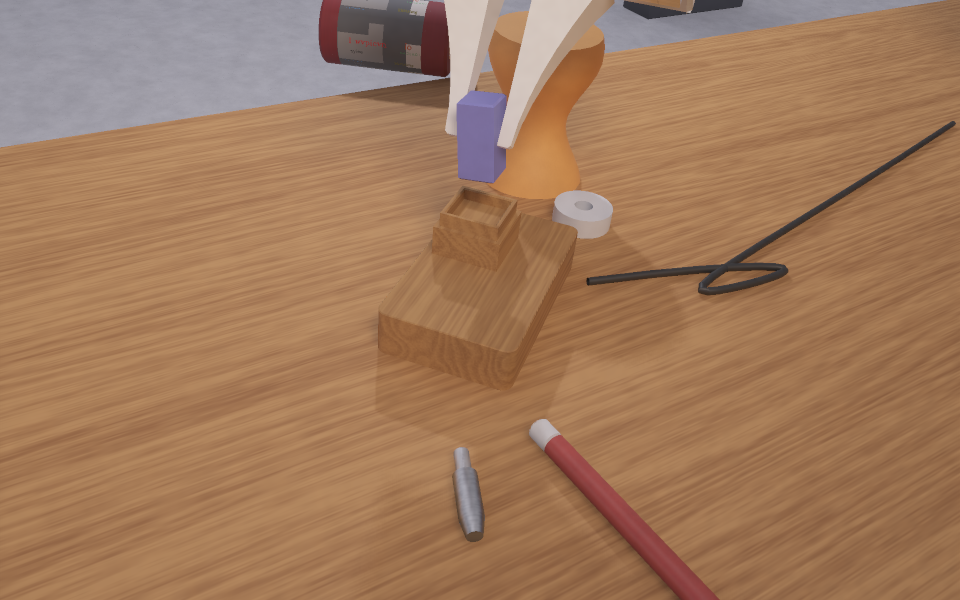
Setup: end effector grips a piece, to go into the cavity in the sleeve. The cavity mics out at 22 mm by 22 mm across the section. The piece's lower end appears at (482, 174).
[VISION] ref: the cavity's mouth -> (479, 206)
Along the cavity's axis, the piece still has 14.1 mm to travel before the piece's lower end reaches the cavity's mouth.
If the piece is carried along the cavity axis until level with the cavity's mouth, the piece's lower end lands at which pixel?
(479, 203)

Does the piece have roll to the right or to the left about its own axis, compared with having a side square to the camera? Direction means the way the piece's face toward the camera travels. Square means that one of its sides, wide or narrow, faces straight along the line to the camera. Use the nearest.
left

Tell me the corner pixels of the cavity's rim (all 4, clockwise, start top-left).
(465, 188), (511, 200), (495, 225), (446, 211)

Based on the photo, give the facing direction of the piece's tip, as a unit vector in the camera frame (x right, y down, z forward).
[0.01, 0.84, 0.54]

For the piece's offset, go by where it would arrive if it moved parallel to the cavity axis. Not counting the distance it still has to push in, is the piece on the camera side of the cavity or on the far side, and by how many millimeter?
On the far side, 2.3 mm.

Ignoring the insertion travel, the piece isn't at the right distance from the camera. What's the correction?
Bring it closer to the camera.

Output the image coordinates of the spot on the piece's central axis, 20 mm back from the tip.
(481, 129)

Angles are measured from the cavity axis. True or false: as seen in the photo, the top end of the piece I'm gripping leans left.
True

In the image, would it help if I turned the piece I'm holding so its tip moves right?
No

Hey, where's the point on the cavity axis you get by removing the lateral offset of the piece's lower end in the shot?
(482, 177)

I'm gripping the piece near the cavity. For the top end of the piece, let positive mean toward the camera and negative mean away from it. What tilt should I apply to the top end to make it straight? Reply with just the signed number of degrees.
4

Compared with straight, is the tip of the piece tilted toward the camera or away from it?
The tip is tilted 4° toward the camera.

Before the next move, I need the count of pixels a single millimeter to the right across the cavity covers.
2.3
